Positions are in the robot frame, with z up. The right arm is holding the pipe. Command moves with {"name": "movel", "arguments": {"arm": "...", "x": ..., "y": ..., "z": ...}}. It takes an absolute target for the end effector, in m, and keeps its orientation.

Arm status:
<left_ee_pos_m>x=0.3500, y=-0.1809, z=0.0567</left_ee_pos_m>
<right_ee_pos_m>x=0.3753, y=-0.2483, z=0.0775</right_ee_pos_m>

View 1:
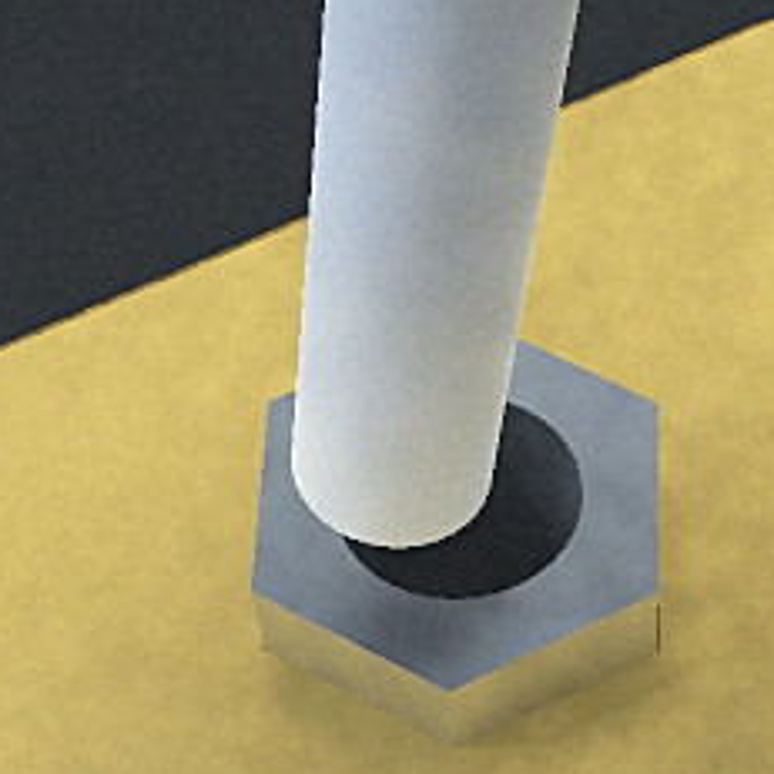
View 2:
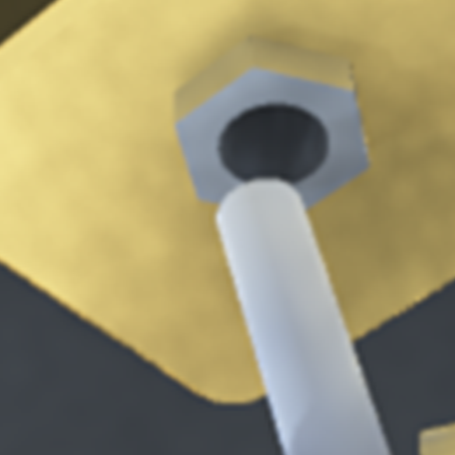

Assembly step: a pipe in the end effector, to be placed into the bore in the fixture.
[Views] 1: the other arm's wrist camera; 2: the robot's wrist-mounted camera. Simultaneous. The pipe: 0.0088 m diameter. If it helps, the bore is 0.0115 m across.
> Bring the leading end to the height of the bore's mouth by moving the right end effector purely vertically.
{"name": "movel", "arguments": {"arm": "right", "x": 0.3753, "y": -0.2483, "z": 0.0712}}
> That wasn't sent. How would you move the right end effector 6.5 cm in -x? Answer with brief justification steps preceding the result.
Now at x=0.3753, y=-0.2483, z=0.0775
Move by x=-0.0650, y=0.0000, z=0.0000
x: 0.3753 - 0.0650 = 0.3103
y: -0.2483 + 0.0000 = -0.2483
z: 0.0775 + 0.0000 = 0.0775
Answer: {"name": "movel", "arguments": {"arm": "right", "x": 0.3103, "y": -0.2483, "z": 0.0775}}
